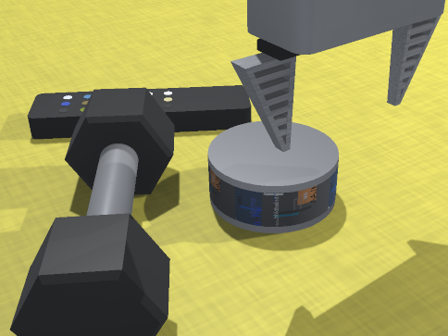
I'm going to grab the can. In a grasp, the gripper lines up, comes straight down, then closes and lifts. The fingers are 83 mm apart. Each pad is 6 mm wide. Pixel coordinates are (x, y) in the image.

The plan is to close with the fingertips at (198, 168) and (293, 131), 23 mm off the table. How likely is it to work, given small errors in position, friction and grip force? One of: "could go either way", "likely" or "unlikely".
could go either way
